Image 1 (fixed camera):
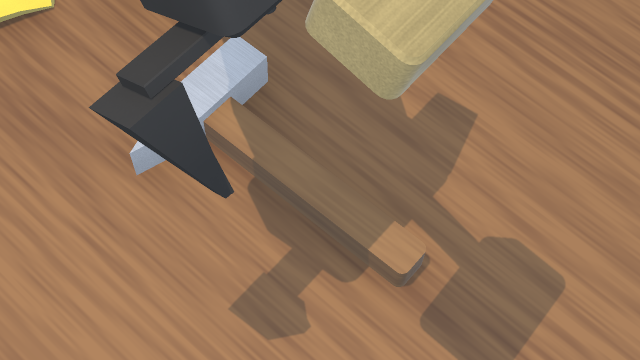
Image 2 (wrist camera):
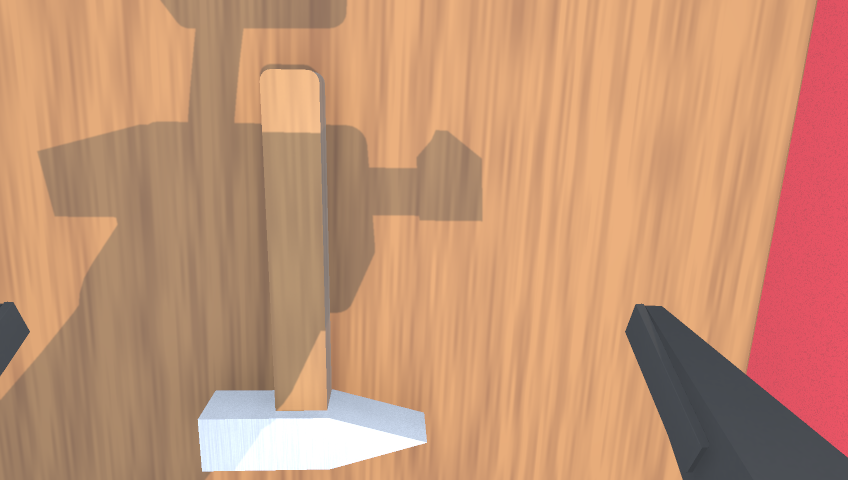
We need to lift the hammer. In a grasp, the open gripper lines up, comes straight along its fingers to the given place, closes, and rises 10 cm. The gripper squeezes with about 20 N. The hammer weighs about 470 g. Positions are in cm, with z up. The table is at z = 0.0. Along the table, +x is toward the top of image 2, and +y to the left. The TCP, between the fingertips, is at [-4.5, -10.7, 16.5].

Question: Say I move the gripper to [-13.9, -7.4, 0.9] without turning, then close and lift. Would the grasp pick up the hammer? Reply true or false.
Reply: true

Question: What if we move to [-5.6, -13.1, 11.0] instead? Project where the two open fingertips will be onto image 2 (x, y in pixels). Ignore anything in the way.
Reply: [251, 277] and [635, 279]

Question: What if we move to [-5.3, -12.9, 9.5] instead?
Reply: [256, 250] and [607, 253]

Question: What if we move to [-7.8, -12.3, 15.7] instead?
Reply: [159, 457] and [677, 451]

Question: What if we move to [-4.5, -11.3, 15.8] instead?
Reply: [83, 301] and [647, 303]
